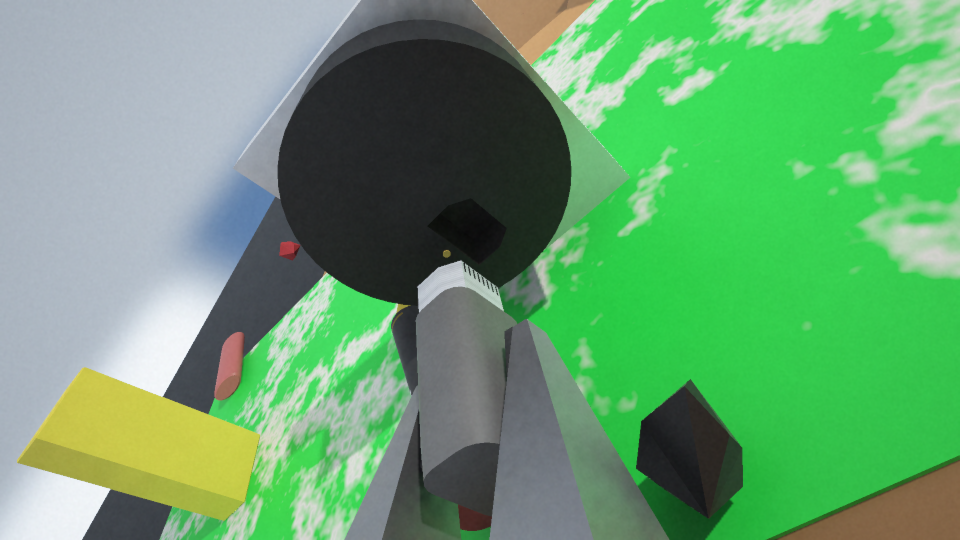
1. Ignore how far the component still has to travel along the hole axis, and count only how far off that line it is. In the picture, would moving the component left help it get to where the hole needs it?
No
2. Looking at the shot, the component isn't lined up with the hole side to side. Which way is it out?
Left
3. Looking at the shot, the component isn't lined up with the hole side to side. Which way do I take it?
Right
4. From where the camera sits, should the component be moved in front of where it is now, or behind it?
in front
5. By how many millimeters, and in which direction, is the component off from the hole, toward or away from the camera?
9 mm away from the camera
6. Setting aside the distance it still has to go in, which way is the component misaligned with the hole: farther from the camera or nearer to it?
Farther
